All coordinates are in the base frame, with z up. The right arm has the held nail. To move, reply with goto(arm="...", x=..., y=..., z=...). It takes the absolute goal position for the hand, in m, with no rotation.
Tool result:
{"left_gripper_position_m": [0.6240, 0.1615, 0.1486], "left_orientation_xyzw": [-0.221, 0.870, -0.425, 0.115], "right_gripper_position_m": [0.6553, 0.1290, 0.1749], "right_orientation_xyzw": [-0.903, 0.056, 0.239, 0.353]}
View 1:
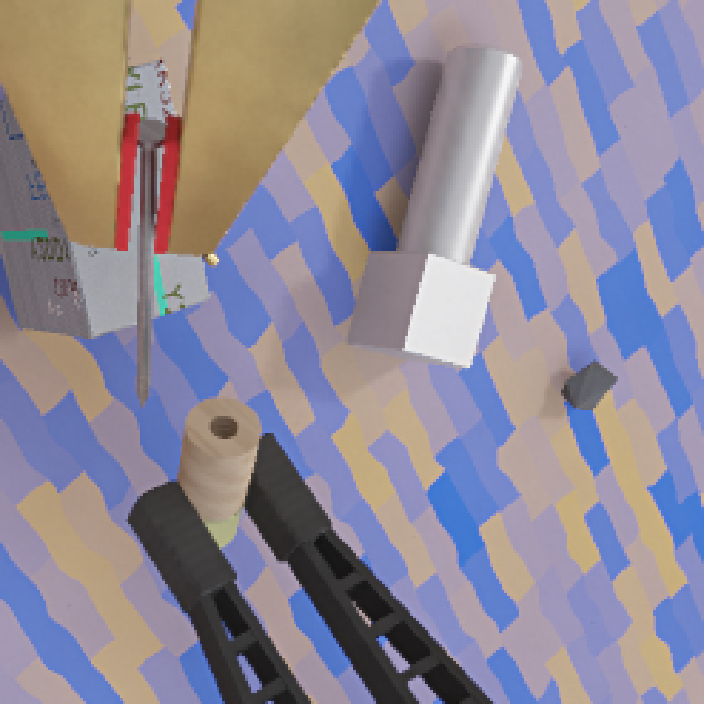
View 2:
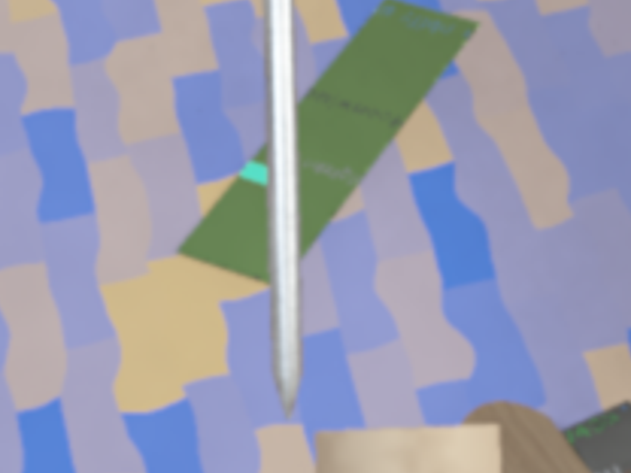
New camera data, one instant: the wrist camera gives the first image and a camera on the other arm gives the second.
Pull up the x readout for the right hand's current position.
0.6553
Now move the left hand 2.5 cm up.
goto(arm="left", x=0.6240, y=0.1615, z=0.1736)
